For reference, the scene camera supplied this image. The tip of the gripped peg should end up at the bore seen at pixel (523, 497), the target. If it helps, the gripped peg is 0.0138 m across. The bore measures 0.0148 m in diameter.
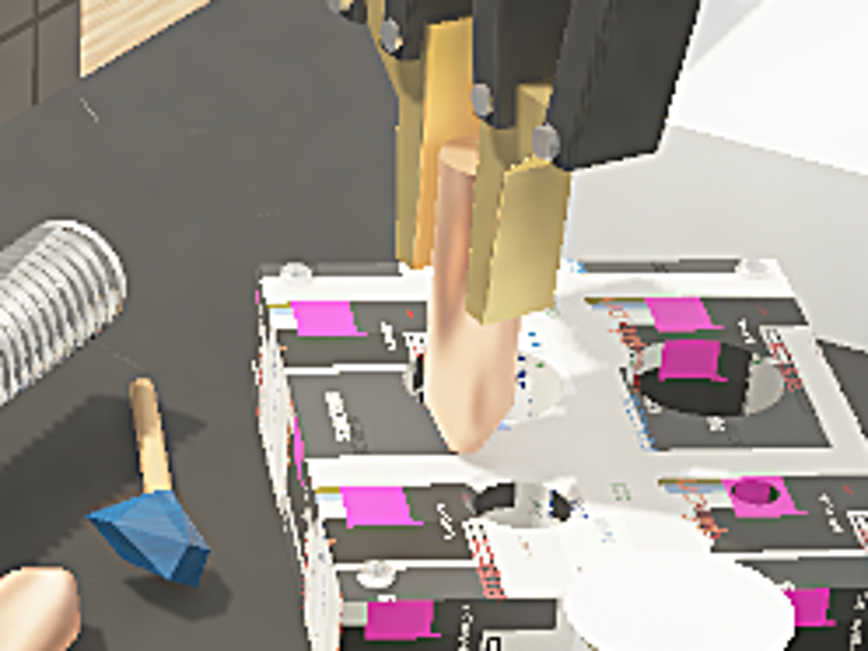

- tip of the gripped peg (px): [465, 445]
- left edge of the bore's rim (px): [473, 493]
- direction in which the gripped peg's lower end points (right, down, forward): [-0.08, 0.83, 0.56]
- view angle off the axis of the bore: 60°
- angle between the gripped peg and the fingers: 0°

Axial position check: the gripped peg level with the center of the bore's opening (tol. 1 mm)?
yes
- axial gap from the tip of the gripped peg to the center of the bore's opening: 0.1 mm
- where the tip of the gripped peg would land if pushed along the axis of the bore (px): [465, 446]

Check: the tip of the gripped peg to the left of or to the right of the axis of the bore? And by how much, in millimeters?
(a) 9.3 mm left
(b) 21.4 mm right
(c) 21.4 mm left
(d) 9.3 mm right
a

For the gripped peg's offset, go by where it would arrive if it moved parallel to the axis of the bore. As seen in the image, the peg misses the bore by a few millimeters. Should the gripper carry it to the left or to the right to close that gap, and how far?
To the right, 9.3 mm

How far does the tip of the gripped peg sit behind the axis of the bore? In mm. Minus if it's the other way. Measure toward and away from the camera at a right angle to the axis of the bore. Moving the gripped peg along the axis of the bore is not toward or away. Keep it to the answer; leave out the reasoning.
13.9

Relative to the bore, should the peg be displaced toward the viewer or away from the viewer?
Toward the viewer
